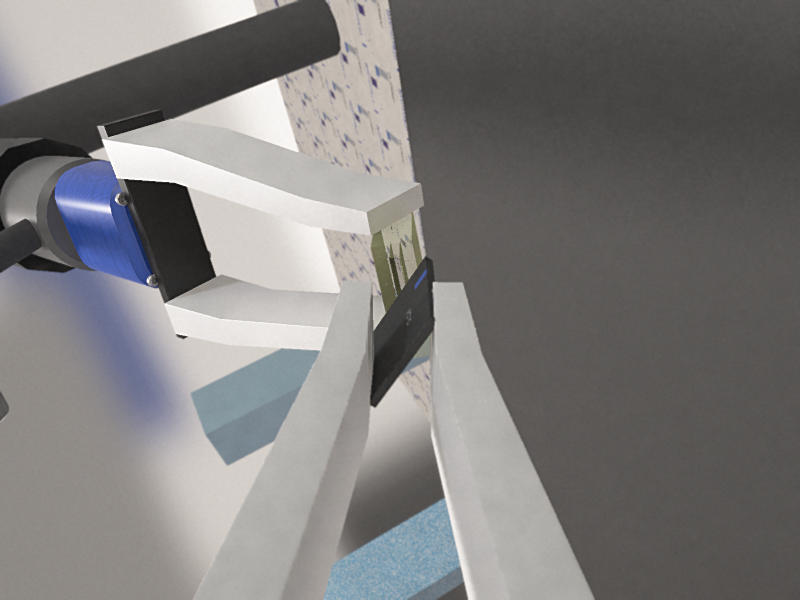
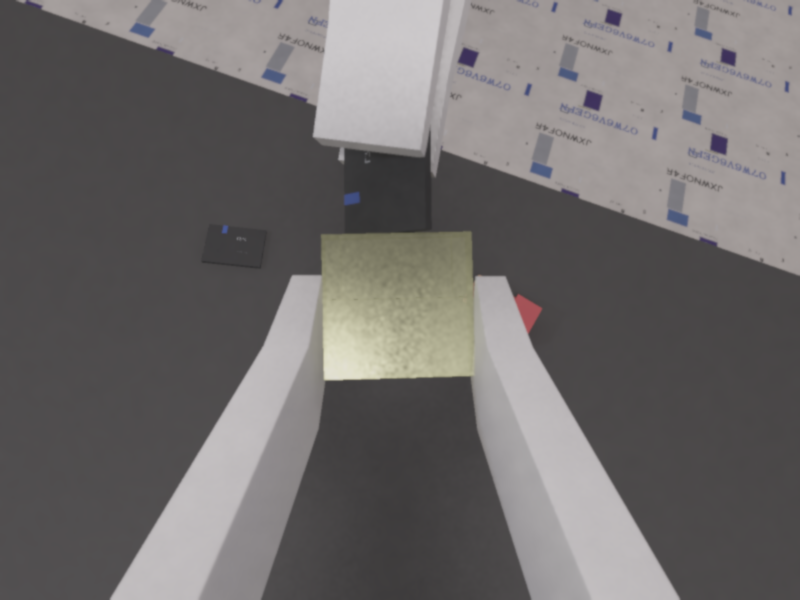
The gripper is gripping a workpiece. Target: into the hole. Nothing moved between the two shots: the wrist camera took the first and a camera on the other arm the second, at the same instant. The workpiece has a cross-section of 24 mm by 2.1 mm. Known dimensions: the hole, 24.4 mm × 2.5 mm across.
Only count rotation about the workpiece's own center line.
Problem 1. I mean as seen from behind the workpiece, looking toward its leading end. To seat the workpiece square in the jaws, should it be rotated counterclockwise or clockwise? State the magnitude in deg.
Counterclockwise, 31°
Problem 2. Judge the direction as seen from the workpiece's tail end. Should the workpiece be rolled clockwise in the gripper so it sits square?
No
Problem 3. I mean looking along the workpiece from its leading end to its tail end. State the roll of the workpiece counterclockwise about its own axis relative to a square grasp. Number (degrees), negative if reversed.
+31
